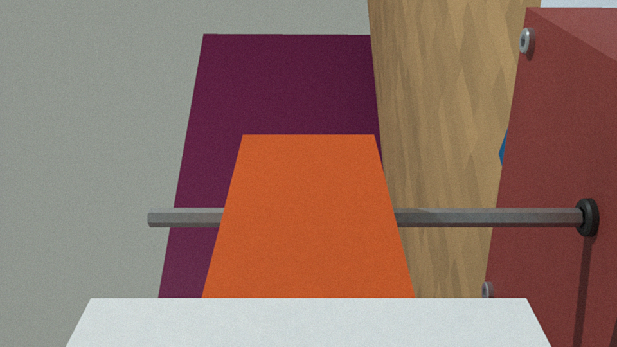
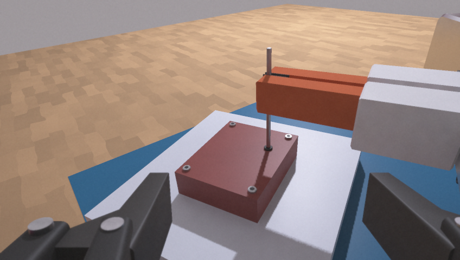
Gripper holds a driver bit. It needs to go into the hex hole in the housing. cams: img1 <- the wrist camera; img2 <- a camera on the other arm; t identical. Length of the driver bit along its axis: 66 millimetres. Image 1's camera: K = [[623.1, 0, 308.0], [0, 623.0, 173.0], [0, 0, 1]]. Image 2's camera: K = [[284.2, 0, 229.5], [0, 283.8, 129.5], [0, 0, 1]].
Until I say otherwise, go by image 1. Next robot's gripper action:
It's lined up and straight, so slide it straight in.
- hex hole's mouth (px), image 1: [580, 217]
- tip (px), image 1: [579, 217]
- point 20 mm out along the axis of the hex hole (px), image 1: [450, 216]
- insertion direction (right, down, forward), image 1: [1.00, 0.00, 0.00]
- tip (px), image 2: [268, 146]
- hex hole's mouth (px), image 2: [268, 146]
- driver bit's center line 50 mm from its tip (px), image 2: [268, 75]
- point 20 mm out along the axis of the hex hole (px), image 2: [268, 120]
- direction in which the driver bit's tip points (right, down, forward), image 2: [0.06, 0.85, 0.52]
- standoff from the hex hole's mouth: 0 mm
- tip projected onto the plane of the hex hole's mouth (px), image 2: [268, 146]
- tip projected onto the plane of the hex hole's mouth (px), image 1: [580, 217]
